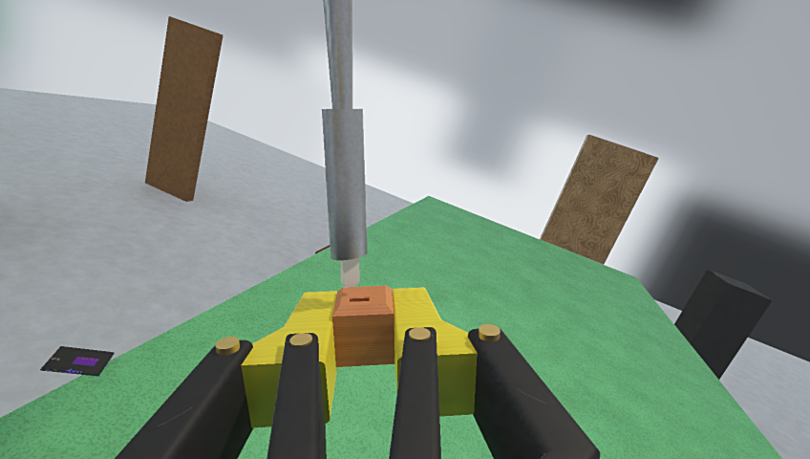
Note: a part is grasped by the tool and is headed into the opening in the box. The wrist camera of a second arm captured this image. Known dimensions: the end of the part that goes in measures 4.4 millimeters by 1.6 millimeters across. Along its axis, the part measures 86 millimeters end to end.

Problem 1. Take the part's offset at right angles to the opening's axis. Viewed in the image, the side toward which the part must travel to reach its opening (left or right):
Right

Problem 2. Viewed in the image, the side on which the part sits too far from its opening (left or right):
Left

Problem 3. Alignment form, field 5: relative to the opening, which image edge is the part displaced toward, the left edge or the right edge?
Left edge

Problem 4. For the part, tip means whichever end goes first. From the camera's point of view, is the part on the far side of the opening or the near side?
The far side

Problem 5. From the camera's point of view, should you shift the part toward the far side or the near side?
The near side

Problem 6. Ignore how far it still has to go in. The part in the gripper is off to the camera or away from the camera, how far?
Away from the camera, 2 mm.

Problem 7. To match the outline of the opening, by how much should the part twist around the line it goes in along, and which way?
Clockwise, 29.1°.

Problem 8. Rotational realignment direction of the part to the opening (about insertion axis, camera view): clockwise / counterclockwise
clockwise

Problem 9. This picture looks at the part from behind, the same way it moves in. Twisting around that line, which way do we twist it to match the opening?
Clockwise.
